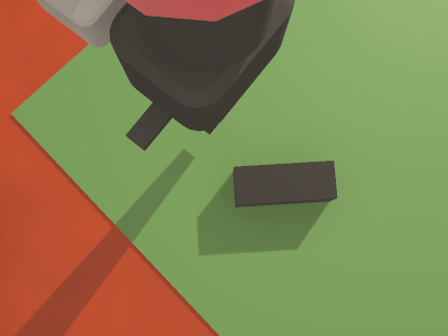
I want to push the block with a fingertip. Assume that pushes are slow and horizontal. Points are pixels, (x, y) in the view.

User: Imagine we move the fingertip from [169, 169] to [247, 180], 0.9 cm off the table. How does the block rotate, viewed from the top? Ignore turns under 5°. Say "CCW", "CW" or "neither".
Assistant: neither
